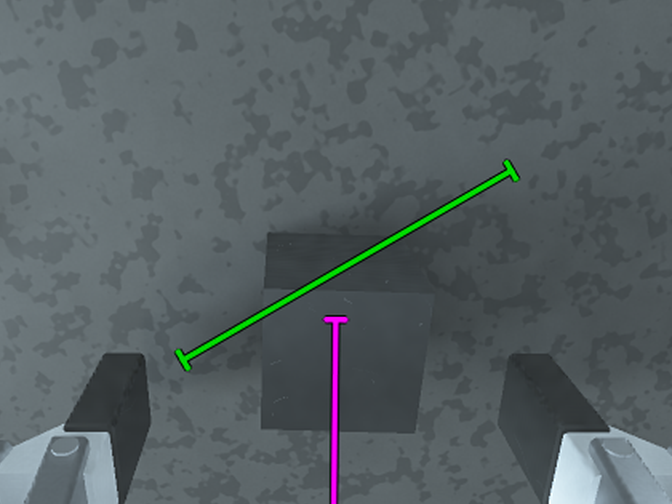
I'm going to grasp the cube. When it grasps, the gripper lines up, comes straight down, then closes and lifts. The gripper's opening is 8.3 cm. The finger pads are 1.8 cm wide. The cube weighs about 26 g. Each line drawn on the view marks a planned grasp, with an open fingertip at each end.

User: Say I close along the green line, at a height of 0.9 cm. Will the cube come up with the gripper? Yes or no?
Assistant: Yes
